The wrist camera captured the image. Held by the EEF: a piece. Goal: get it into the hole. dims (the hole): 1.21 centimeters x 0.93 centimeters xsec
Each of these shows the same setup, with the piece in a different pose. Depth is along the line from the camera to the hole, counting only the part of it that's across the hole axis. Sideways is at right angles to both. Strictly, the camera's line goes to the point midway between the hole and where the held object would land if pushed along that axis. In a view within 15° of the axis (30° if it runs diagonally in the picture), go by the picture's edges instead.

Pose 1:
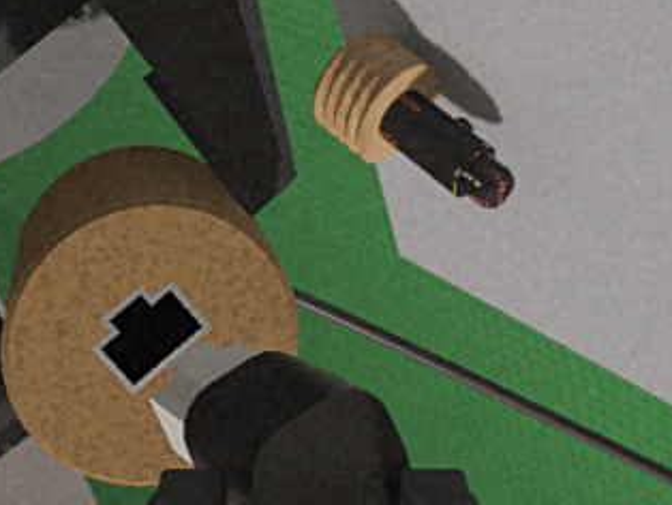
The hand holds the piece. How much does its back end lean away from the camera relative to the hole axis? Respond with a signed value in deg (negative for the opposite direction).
-7.1
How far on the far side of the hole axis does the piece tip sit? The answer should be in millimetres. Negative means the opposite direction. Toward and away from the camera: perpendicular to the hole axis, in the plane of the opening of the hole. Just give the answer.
-2.4
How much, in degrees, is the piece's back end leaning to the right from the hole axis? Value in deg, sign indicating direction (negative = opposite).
+14.8

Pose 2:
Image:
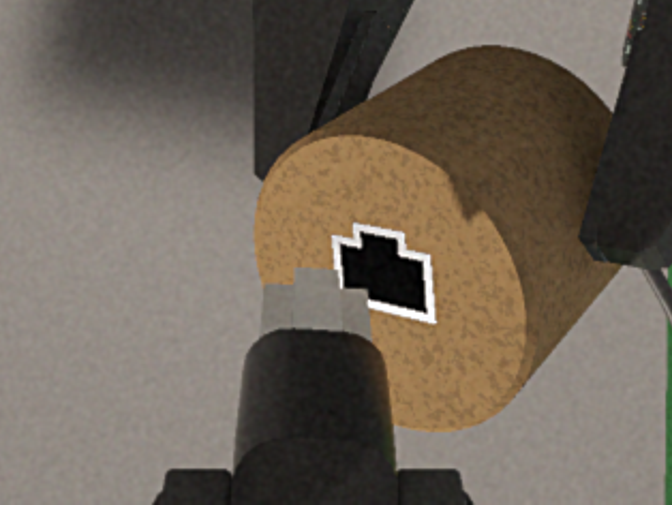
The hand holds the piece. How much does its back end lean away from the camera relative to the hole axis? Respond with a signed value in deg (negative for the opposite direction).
-27.3
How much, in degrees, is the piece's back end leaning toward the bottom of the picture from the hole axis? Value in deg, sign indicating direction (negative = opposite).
+22.1

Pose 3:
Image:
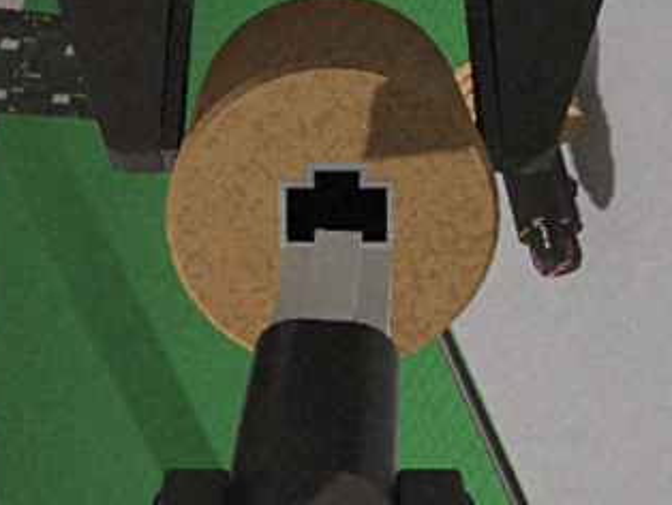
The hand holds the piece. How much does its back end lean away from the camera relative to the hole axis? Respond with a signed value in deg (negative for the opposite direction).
+12.0
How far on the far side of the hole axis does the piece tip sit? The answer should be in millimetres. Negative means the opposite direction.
+1.8
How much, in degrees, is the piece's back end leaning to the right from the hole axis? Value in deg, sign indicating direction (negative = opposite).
-6.3

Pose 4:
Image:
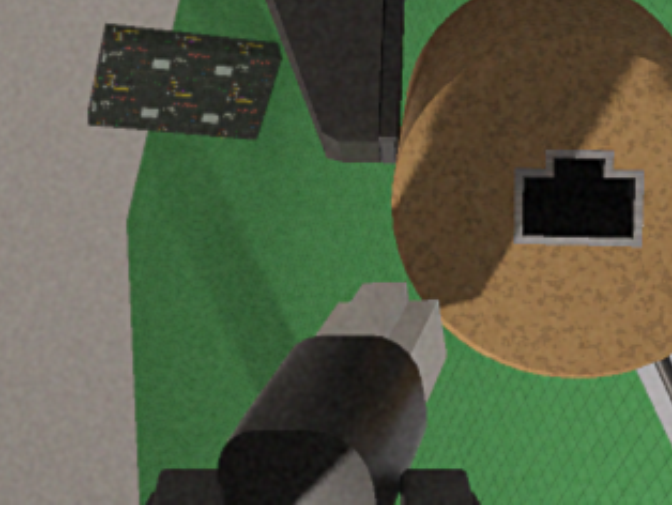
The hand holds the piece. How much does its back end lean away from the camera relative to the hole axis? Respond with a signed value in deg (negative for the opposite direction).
-2.6
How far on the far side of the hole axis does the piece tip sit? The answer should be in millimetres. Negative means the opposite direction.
+12.7
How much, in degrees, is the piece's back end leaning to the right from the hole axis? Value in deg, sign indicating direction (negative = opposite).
-10.9

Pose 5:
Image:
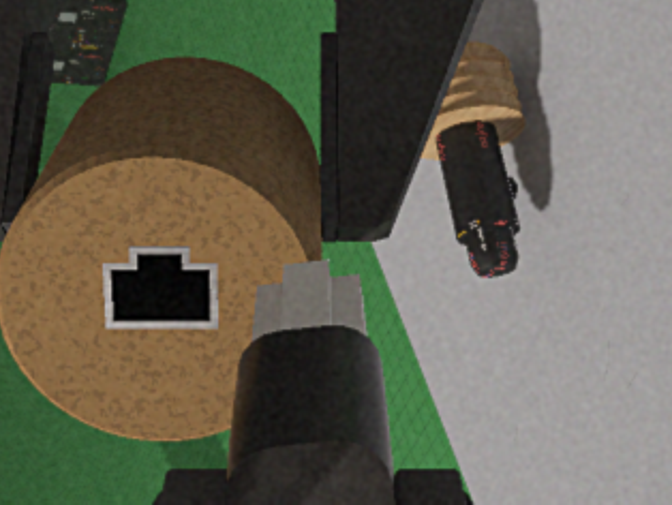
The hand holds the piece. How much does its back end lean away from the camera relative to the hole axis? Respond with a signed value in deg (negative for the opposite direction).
0.0
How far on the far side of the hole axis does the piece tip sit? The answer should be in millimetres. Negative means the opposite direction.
-6.9
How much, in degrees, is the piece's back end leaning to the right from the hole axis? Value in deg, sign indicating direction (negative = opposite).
0.0

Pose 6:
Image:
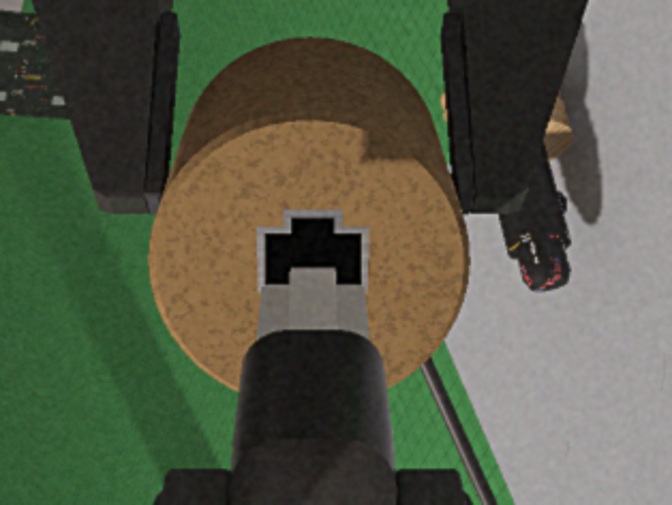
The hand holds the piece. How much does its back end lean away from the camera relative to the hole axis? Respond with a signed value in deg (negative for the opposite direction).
0.0
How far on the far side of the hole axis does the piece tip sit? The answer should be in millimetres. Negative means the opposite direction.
0.0
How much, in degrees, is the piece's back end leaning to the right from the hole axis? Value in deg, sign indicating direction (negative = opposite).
0.0

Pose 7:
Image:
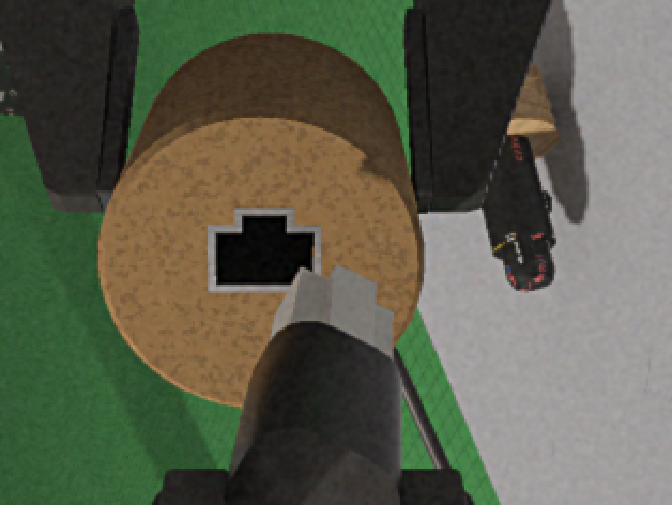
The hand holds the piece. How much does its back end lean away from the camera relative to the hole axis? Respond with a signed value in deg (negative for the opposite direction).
+0.2
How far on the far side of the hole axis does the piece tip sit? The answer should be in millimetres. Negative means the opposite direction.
+0.9
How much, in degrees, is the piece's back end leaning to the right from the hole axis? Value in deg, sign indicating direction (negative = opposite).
-4.4

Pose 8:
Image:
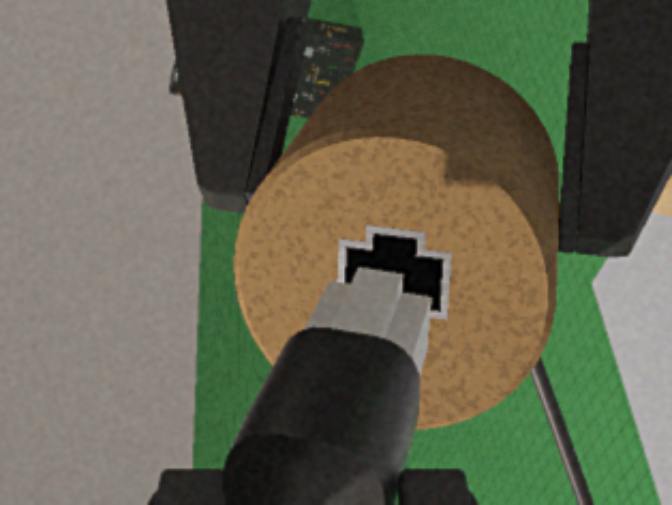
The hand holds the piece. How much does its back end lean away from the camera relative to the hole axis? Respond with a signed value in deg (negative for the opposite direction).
+1.5
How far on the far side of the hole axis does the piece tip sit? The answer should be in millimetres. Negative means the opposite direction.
-1.6
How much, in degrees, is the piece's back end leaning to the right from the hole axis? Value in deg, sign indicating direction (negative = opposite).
-1.4
